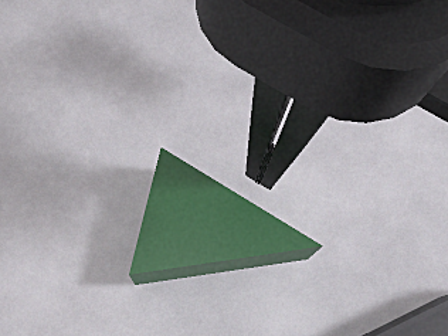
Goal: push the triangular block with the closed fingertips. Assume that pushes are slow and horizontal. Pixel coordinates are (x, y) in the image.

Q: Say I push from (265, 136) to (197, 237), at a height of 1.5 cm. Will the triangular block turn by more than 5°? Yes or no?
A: No
